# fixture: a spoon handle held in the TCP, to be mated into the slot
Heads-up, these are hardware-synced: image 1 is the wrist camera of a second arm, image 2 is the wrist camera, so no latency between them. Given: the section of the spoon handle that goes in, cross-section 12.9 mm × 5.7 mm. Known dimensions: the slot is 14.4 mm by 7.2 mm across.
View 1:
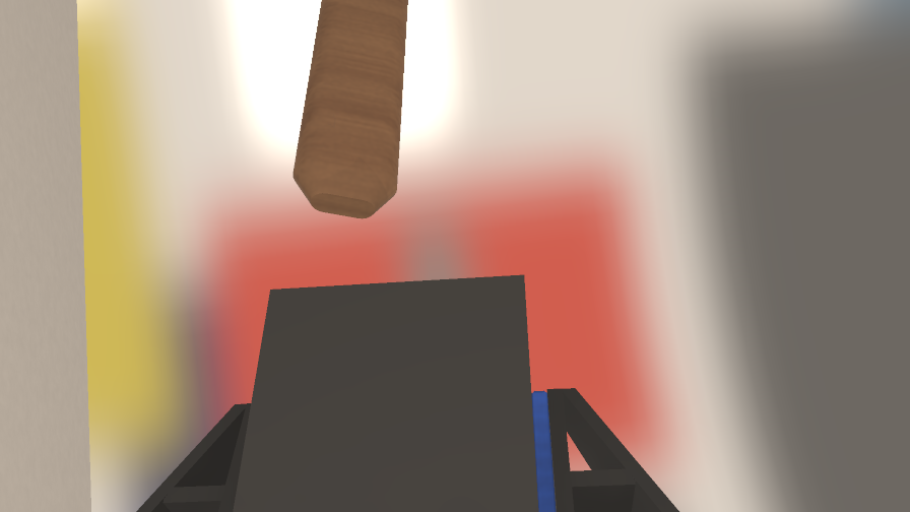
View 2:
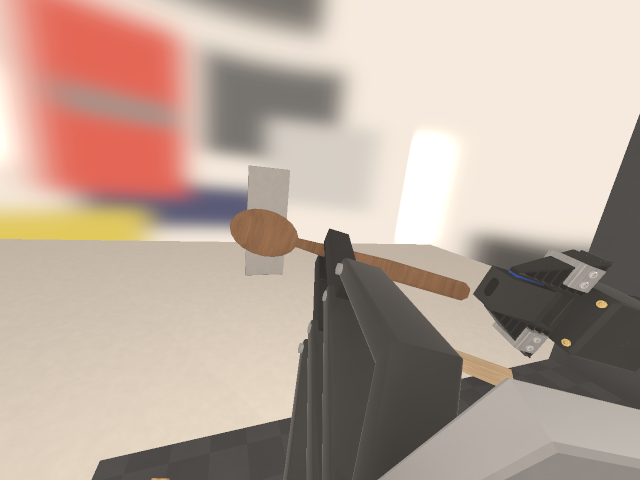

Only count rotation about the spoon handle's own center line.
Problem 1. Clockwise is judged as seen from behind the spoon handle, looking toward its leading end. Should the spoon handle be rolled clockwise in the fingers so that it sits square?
Yes
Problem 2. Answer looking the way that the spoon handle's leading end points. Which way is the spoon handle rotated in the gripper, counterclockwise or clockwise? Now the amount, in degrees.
29 degrees counterclockwise
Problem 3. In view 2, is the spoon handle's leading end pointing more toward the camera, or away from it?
Away
